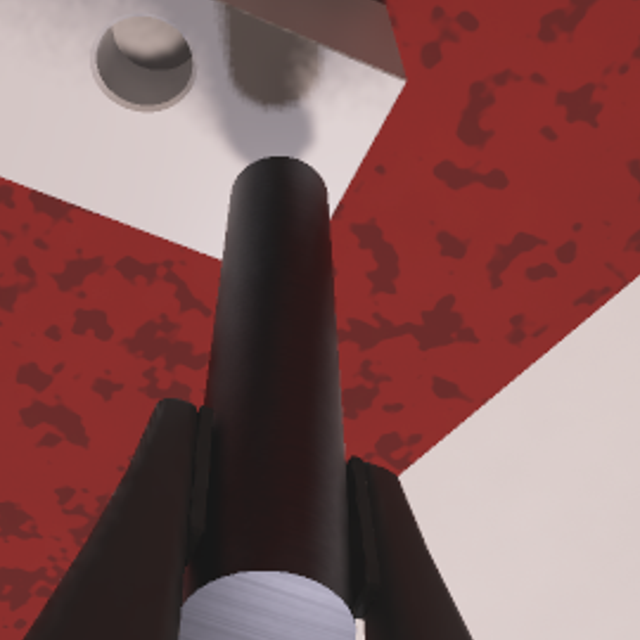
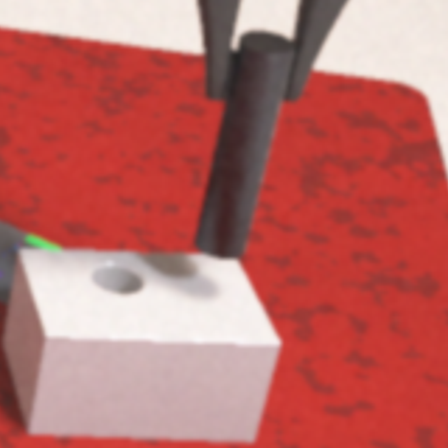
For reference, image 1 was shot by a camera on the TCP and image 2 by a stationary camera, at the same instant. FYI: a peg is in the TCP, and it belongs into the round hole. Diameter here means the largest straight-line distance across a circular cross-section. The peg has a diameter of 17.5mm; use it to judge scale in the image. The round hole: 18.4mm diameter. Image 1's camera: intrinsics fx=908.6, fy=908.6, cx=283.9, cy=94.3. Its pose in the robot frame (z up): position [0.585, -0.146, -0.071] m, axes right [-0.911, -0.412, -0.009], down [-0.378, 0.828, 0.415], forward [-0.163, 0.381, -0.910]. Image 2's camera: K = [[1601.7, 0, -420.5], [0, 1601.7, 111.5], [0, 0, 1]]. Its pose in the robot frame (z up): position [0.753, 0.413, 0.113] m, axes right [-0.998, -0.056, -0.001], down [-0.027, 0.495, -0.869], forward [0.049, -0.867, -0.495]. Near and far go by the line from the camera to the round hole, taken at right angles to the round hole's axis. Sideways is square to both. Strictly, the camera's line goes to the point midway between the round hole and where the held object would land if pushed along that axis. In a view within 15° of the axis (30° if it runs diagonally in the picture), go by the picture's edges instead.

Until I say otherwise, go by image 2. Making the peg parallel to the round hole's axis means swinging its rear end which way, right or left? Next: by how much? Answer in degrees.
0°
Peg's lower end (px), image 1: [279, 199]
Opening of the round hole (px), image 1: [143, 63]
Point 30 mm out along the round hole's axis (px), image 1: [115, 136]
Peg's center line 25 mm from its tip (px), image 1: [276, 283]
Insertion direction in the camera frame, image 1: [0.01, -0.41, 0.91]
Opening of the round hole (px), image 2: [117, 278]
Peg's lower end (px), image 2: [219, 246]
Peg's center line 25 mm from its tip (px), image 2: [233, 186]
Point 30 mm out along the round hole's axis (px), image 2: [131, 209]
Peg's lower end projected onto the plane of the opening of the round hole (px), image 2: [208, 290]
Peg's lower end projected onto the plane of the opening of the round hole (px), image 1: [280, 148]
